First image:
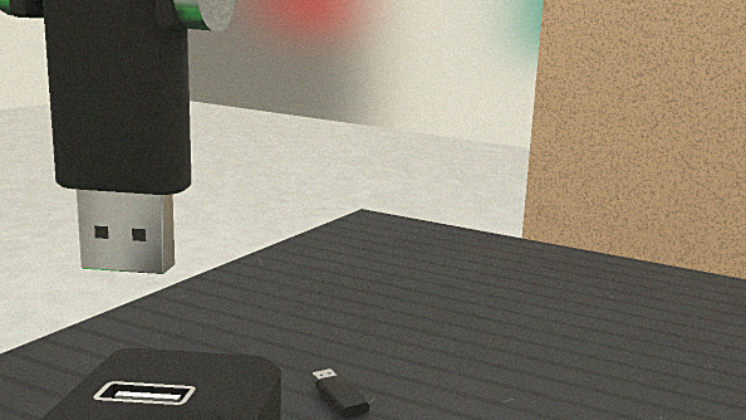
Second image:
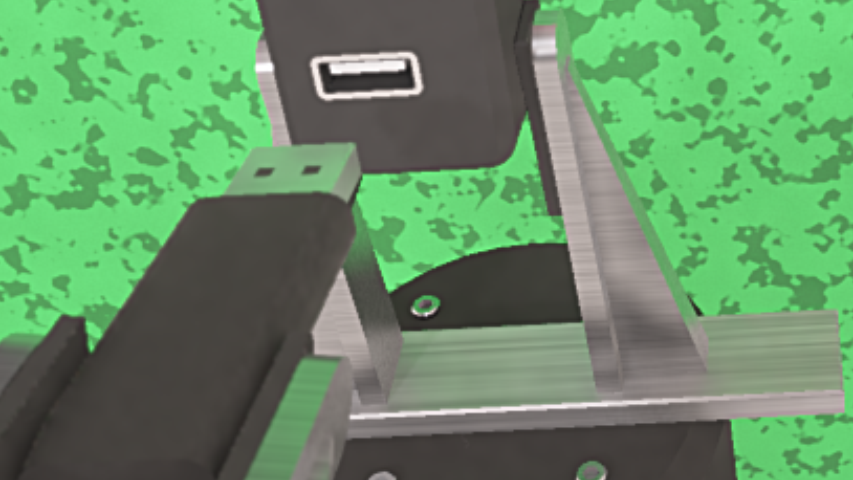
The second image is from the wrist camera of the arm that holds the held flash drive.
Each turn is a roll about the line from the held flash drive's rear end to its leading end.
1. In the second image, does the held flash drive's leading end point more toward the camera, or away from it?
Away
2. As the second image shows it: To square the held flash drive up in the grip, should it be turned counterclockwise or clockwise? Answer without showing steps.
Clockwise
